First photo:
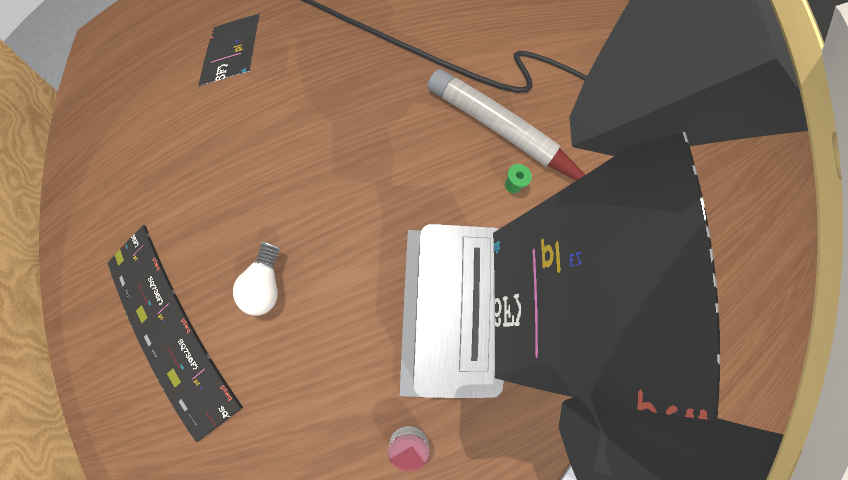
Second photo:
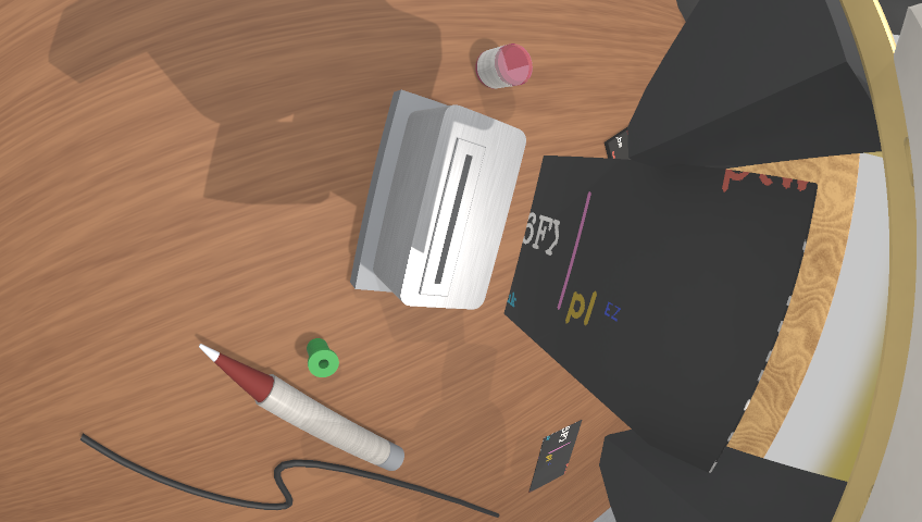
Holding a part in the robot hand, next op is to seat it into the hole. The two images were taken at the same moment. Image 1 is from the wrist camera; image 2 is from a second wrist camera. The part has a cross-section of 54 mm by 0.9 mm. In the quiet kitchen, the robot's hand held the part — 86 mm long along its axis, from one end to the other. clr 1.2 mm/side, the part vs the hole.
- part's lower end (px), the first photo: (495, 304)
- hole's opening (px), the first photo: (476, 303)
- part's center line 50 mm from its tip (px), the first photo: (584, 287)
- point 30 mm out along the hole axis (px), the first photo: (489, 298)
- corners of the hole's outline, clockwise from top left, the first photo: (473, 247), (480, 247), (477, 360), (471, 360)
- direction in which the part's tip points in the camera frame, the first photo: [-0.25, 0.24, 0.94]
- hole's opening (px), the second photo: (453, 220)
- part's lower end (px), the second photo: (524, 236)
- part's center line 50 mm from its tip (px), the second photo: (630, 283)
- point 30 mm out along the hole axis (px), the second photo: (494, 236)
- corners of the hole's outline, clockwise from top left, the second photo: (466, 154), (472, 156), (440, 284), (434, 283)
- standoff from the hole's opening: 44 mm
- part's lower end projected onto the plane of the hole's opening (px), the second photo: (457, 212)
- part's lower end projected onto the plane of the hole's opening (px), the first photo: (473, 311)
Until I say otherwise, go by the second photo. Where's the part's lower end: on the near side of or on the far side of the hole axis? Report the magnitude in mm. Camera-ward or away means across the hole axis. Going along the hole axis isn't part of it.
far side, 1 mm
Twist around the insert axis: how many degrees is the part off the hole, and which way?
1.6°, counterclockwise
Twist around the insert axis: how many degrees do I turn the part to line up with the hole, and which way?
1.6°, clockwise
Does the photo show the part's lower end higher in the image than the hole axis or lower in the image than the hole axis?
higher
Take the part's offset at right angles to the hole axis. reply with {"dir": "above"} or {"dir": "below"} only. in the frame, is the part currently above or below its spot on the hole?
{"dir": "above"}
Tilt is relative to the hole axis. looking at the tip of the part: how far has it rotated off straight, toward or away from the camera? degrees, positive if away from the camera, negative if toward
+11.8°
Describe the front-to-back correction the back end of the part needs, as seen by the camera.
Leaning away from the camera
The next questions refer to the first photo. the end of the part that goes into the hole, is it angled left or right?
left
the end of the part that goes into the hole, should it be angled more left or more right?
right
